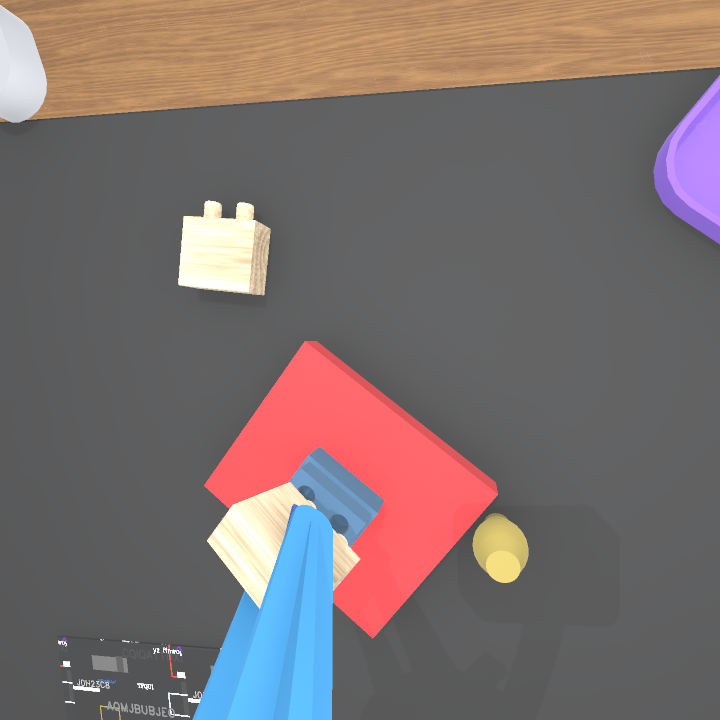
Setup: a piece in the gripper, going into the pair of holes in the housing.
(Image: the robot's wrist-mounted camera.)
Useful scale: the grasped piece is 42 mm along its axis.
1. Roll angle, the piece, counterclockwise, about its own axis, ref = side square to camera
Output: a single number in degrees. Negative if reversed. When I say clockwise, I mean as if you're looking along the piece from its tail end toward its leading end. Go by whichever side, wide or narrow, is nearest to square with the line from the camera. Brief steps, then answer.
Across its leading end, its midline runs from [302, 502] to [346, 551]
Square to the camera, that would run from [307, 497] to [340, 556]
So it's rolled about 16° counterclockwise
Final answer: +16
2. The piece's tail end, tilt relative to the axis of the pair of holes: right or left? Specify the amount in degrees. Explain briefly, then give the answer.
Leading end at [323, 526]
30 mm back along its center line: [278, 555]
If it were straight, that would be at [293, 565]
The difference has a component of 15.7 px left
At about 2.94 px/mm, that's 15.7 / 2.94 = 5.3 mm
Its tail end leans asin(5.3 / 30) = 10° that way, so its leading end points right
Final answer: left, 10 deg
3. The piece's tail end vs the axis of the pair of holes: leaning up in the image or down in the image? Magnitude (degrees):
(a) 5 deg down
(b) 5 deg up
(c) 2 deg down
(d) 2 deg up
b
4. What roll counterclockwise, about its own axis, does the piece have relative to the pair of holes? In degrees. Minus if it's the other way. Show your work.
Across its leading end, its midline runs from [302, 502] to [346, 551]
Matched to the pair of holes, that would run from [301, 503] to [346, 551]
So it's rolled about 1° clockwise
Final answer: -1
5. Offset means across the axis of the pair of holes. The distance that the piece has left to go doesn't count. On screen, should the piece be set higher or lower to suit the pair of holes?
higher
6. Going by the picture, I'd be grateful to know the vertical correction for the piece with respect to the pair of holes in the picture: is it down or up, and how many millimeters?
Up, 3.9 mm
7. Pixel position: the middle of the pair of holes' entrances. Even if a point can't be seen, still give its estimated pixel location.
[321, 510]
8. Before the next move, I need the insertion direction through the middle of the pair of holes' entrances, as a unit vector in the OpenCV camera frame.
[0.24, -0.05, 0.97]
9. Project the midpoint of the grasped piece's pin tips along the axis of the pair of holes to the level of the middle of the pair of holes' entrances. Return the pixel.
[328, 520]
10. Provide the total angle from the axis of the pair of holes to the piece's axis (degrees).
11 deg
